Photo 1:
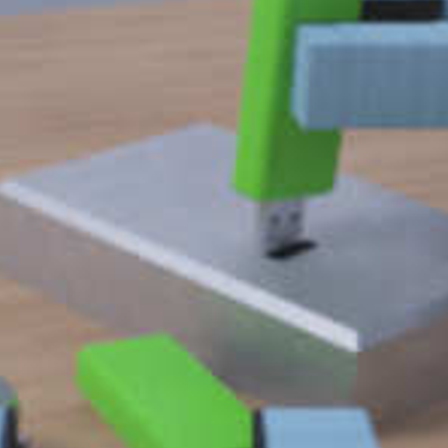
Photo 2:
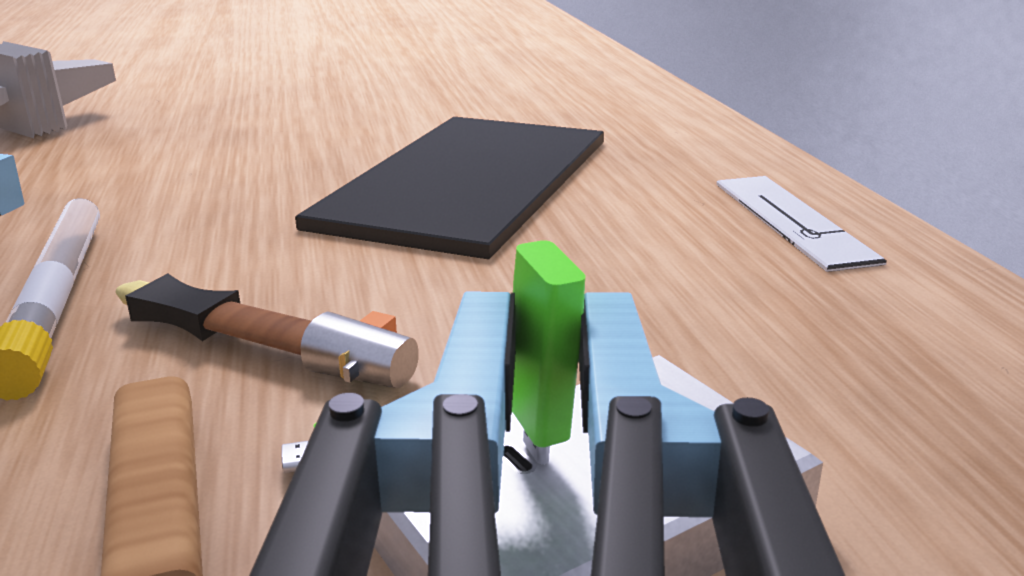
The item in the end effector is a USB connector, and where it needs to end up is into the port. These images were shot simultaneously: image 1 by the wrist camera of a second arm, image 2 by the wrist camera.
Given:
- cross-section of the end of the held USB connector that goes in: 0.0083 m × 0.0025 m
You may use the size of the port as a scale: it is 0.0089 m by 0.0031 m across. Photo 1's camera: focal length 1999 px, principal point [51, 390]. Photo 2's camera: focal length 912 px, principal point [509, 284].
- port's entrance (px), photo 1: [293, 250]
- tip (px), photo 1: [276, 237]
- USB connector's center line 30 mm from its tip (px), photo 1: [303, 32]
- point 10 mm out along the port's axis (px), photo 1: [298, 184]
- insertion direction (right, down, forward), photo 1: [-0.02, 0.89, 0.46]
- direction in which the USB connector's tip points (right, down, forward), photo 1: [-0.08, 0.92, 0.39]
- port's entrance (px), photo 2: [515, 458]
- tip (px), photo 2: [535, 451]
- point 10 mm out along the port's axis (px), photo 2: [514, 413]
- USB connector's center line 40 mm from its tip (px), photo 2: [549, 263]
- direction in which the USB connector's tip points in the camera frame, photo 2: [-0.04, 0.86, 0.50]
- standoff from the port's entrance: 0.5 mm
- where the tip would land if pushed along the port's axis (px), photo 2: [535, 453]
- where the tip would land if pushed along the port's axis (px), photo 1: [276, 240]
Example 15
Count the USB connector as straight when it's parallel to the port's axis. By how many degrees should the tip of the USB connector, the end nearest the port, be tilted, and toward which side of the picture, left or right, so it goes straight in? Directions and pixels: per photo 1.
3° to the right
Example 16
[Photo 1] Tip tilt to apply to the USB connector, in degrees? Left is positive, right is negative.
-3°
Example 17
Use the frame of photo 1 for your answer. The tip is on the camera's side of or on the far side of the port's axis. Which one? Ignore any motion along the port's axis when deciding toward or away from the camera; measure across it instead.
far side
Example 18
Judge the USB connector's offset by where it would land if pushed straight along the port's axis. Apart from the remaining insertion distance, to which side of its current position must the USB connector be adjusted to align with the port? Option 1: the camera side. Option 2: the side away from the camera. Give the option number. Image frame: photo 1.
1
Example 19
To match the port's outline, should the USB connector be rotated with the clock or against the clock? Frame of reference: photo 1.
against
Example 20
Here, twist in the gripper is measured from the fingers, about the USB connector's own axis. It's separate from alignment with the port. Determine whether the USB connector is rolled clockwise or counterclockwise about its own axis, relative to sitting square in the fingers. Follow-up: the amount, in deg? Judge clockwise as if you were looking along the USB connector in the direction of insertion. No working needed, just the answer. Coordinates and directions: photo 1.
counterclockwise, 26 degrees
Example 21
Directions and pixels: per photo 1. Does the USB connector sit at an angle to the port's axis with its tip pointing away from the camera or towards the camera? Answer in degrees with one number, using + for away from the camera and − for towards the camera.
-4
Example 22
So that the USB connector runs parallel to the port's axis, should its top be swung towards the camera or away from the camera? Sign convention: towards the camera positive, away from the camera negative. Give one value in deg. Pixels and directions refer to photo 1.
+4
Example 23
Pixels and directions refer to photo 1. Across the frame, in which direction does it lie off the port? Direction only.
left
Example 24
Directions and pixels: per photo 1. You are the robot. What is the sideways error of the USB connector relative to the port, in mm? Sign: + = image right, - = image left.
-2.5 mm
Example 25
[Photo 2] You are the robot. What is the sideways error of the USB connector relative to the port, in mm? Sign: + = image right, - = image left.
+3.8 mm
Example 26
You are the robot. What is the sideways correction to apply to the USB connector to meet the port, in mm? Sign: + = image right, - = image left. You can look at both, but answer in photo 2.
-3.8 mm
